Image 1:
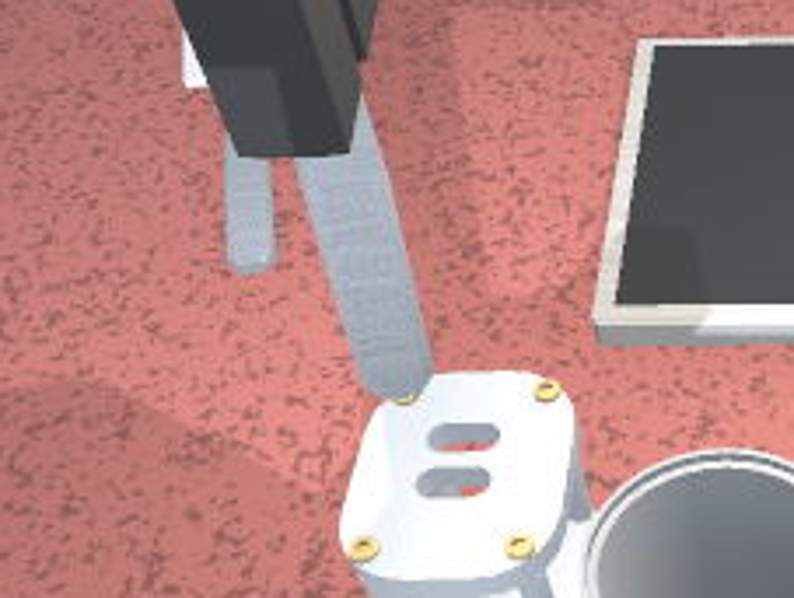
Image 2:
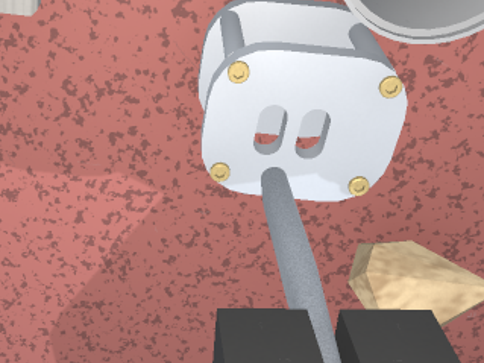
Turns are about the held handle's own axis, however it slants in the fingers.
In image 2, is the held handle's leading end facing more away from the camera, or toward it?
Away

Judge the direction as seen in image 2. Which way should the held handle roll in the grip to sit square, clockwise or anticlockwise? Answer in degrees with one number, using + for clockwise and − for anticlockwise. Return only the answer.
10
